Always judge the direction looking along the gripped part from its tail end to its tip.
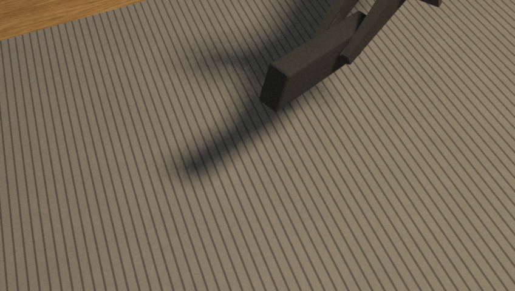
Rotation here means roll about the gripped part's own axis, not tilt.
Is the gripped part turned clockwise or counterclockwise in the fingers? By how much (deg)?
counterclockwise, 11°
